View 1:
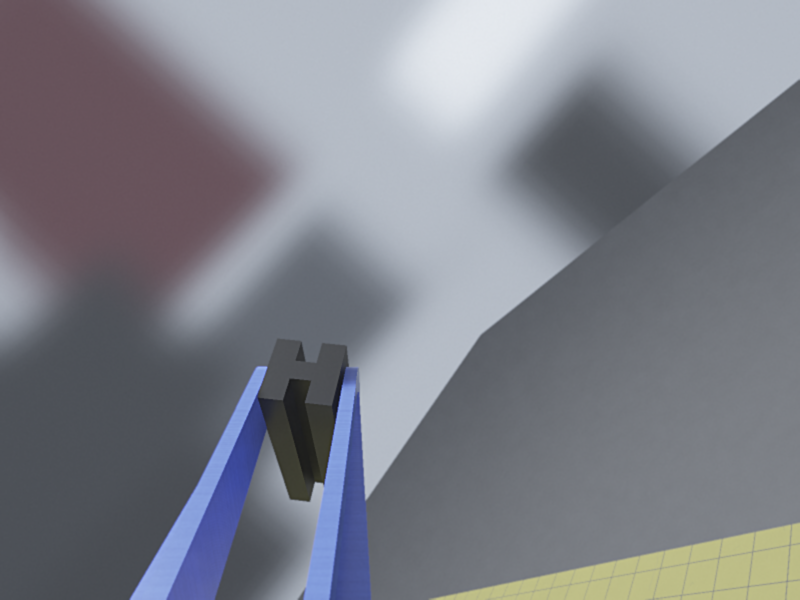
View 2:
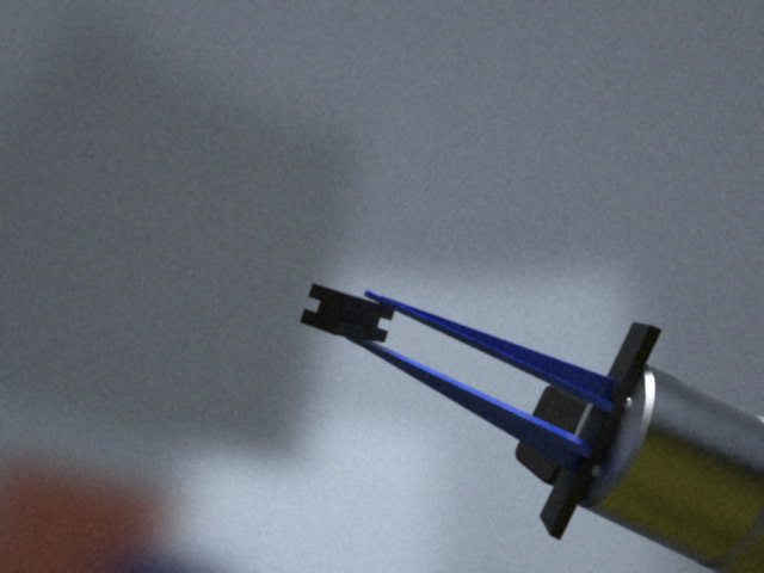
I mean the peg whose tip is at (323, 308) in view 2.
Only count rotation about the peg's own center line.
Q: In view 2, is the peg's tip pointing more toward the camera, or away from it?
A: toward
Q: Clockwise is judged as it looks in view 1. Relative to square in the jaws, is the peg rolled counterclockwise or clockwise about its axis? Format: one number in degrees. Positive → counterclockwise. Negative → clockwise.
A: -8
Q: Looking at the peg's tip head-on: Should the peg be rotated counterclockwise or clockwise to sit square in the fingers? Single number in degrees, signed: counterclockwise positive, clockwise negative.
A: -8
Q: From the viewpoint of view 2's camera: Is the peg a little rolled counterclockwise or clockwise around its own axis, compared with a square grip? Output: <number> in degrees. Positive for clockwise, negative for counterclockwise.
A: -8
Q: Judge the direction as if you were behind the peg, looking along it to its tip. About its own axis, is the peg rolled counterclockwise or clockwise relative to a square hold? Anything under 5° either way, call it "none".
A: clockwise
